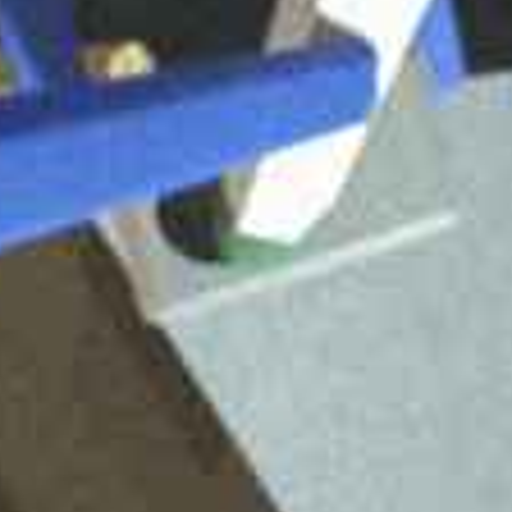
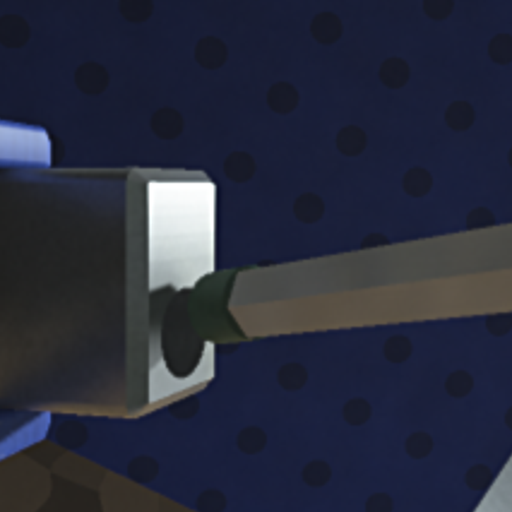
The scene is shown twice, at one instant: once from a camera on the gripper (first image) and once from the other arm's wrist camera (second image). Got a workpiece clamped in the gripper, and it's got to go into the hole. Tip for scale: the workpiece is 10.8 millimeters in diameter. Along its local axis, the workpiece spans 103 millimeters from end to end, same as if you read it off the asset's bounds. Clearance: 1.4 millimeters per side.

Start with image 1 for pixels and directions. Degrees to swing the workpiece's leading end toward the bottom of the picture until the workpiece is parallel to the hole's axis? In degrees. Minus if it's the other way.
-27
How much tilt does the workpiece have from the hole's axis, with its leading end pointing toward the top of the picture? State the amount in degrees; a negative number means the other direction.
-27
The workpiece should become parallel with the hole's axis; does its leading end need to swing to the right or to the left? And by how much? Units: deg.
right, 3 degrees
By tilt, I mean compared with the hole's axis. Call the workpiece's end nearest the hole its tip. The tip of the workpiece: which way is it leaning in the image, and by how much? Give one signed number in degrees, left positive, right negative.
3°
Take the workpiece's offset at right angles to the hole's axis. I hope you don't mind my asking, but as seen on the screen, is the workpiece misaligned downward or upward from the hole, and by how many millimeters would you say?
Downward, 2.0 mm
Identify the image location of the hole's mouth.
(224, 203)
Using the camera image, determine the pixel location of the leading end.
(265, 223)
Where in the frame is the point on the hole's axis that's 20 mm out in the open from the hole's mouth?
(232, 234)
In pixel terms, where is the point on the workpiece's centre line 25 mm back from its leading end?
(296, 144)
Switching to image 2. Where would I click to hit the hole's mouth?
(185, 332)
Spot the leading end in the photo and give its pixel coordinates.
(214, 308)
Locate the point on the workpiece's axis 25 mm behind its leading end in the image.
(328, 292)
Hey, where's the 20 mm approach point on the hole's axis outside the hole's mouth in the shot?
(311, 338)
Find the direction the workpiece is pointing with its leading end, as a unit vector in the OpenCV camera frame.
[-0.74, 0.17, 0.65]
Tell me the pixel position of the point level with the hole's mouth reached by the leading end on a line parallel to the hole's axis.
(195, 307)
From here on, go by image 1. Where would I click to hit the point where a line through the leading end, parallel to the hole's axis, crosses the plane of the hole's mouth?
(264, 218)
